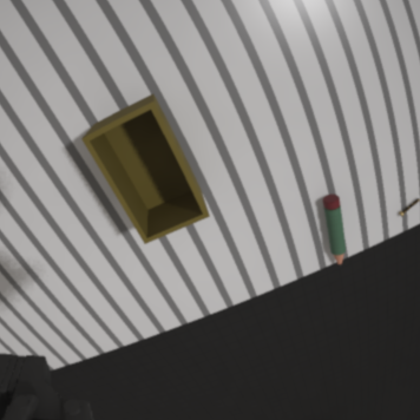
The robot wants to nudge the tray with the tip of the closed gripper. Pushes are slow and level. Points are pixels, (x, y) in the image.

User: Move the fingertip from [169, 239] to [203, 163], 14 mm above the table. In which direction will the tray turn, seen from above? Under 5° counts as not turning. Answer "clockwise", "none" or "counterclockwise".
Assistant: counterclockwise

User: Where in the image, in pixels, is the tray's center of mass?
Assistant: [149, 164]

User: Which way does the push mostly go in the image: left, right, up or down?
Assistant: up
